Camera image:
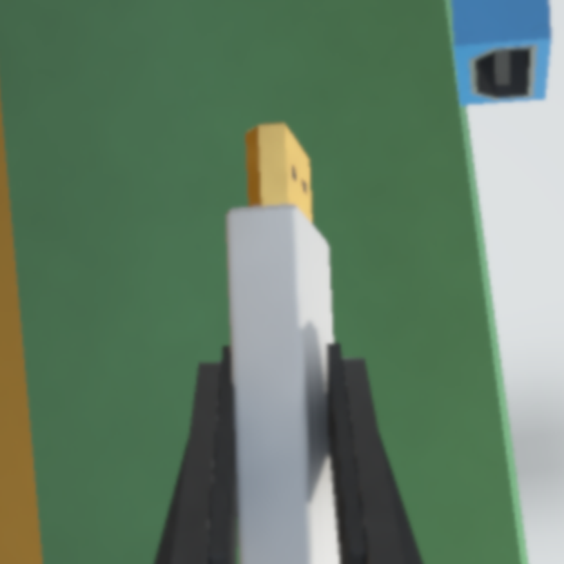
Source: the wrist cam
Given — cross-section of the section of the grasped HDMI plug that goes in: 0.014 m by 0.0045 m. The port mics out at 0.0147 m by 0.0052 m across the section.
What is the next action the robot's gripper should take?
Move the grasped HDMI plug 23.1 mm right and 9.6 mm towards the camera. Then slide it straight in.
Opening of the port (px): (502, 74)
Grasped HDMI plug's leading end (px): (276, 142)
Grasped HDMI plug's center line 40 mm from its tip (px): (293, 524)
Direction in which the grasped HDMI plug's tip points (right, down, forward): [-0.05, -0.99, 0.10]
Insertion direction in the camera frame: [-0.04, -0.99, 0.10]
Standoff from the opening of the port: 2.8 mm
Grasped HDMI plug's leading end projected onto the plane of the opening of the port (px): (275, 115)
